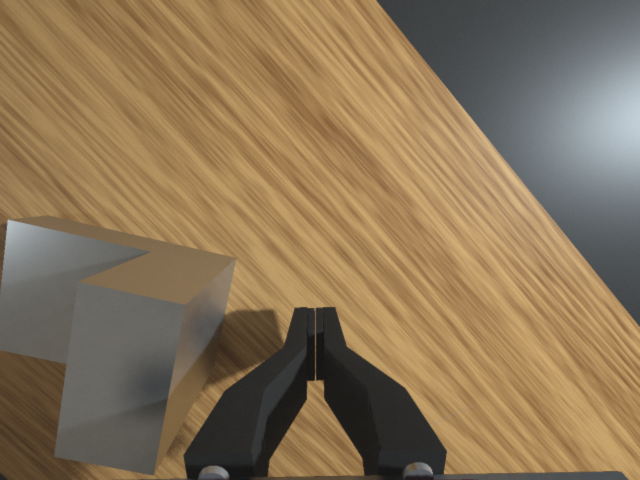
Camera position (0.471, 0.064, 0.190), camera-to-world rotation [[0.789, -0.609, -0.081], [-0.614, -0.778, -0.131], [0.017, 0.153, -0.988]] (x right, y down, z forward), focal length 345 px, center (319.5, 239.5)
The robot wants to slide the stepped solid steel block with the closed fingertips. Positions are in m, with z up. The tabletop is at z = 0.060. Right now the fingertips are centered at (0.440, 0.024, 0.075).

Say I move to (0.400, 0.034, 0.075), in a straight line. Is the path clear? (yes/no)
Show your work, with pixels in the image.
Path of the gripper's tip: (315, 330) to (209, 375)
Height above the table: 0.015 m to 0.015 m
After 0.021 m, a finger hits the stepped solid steel block at (163, 413).
Answer: no

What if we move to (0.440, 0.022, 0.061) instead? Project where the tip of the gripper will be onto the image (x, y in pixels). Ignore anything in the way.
(317, 319)
